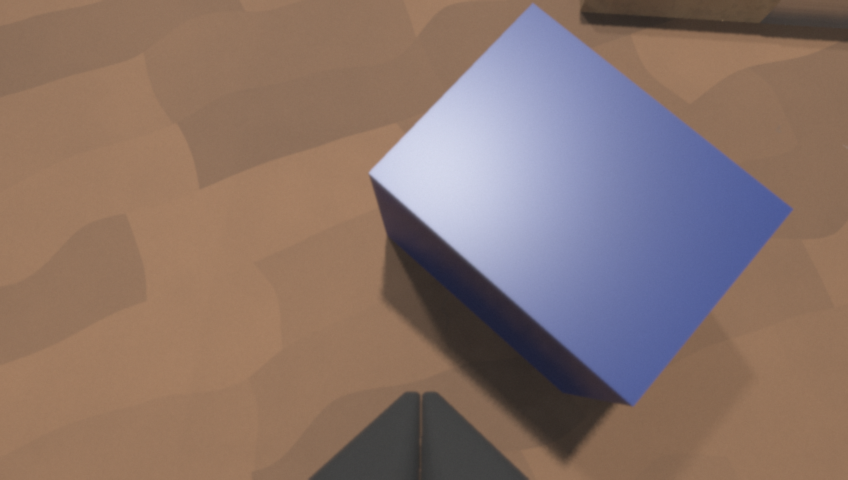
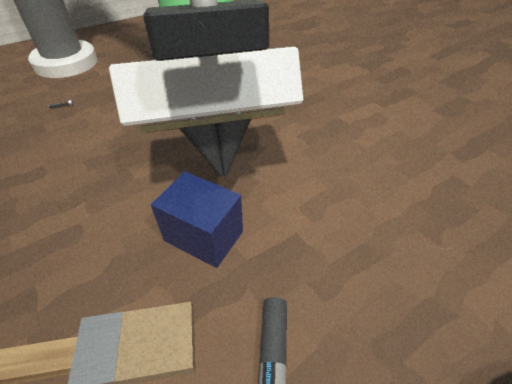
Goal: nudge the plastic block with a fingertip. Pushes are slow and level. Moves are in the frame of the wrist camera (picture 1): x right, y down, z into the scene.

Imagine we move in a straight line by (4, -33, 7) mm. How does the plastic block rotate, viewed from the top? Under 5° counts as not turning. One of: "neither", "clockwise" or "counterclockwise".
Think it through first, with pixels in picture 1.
The push goes from (421, 409) to (441, 213).
In picture 1, it goes mostly up.
The center of mass is at (549, 224). Projected to the push's height, it's at (561, 211).
The push's line passes left of the center of mass.
Pushing up, left of the center of mass, turns it clockwise.
Answer: clockwise

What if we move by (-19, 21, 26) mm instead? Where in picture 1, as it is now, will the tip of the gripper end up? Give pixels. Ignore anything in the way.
(328, 478)

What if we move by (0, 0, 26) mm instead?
(421, 375)

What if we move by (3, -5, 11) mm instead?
(435, 368)

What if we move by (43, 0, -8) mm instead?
(701, 423)

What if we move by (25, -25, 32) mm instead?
(536, 254)
